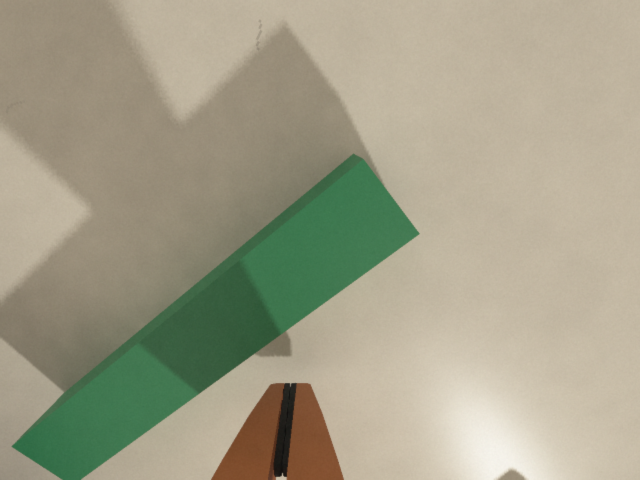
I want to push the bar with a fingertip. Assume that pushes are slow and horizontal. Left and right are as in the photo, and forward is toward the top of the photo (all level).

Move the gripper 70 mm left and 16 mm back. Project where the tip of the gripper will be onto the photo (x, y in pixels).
(91, 424)

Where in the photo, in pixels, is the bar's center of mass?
(203, 330)

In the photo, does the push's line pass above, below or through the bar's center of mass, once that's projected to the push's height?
Below it

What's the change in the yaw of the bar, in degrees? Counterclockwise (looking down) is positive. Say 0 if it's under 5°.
-11
